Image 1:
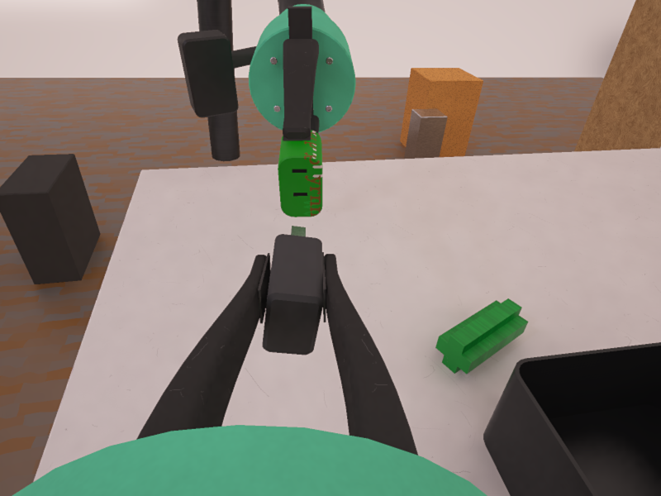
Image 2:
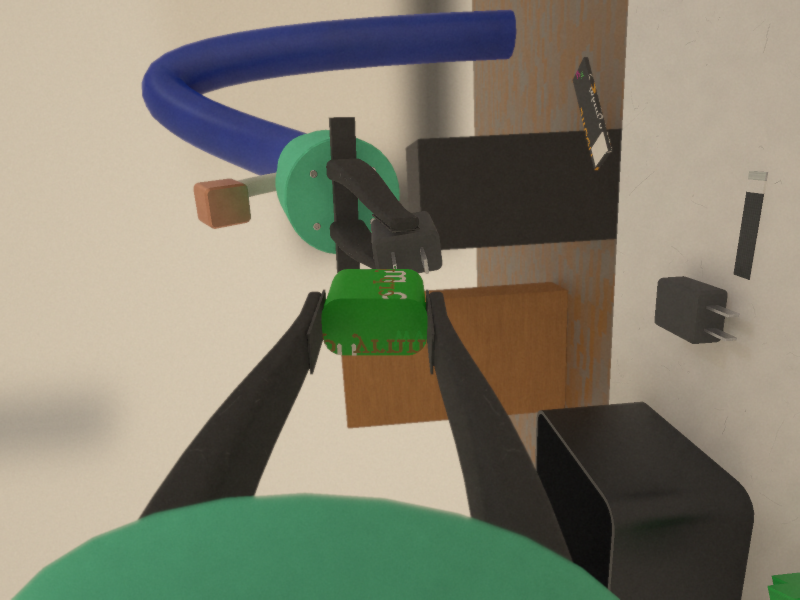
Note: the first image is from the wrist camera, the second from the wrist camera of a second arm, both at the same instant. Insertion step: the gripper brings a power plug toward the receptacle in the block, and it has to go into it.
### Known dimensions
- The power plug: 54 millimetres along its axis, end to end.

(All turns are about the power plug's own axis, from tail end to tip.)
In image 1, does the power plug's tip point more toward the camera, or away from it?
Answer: away

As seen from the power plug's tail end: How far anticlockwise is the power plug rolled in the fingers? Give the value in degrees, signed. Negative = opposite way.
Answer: -9

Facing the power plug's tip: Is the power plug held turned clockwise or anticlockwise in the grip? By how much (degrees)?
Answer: anticlockwise, 9 degrees

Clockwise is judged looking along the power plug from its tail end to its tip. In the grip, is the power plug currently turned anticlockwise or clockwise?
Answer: clockwise

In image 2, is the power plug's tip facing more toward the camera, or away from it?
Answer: toward

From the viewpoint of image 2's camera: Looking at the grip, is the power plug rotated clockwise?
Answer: no
